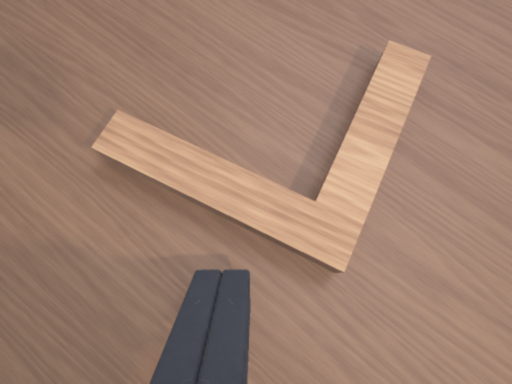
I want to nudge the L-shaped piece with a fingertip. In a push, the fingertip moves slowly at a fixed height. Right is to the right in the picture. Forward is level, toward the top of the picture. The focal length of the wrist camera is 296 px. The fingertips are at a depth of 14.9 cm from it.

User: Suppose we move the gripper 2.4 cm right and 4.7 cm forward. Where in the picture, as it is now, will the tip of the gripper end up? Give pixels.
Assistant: (268, 198)

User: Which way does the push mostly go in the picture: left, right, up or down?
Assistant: up

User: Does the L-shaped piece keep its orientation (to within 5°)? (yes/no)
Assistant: yes
